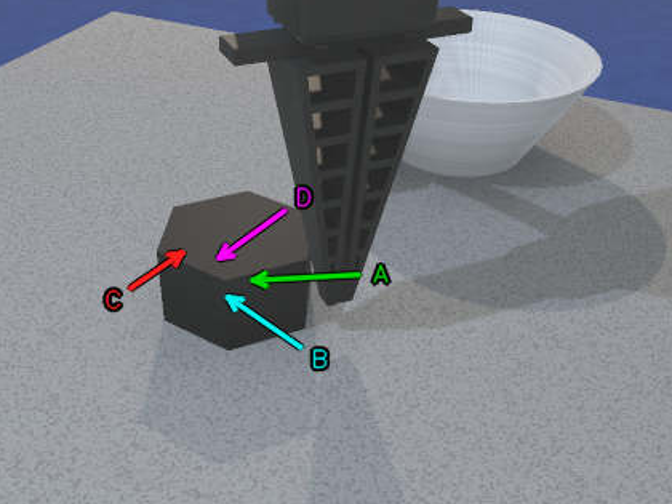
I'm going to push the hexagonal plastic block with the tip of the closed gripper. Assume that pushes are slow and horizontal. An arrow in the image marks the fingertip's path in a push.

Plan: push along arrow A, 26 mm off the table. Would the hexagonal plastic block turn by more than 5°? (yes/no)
yes
